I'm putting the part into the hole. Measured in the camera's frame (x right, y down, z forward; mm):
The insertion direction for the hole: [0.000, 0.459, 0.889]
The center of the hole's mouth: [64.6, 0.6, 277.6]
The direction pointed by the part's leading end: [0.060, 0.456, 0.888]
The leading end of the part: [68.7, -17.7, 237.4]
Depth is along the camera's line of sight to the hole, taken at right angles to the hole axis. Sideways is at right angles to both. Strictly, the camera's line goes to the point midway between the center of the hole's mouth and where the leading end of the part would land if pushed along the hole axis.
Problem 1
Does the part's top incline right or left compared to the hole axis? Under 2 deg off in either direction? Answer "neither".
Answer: left
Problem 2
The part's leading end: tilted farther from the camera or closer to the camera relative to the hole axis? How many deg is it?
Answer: 1.7 deg farther
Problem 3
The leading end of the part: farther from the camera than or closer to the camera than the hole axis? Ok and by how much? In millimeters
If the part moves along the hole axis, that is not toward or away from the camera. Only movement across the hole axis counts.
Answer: 0.1 mm closer
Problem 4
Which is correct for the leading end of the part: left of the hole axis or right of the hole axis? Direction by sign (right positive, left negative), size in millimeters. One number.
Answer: 4.6
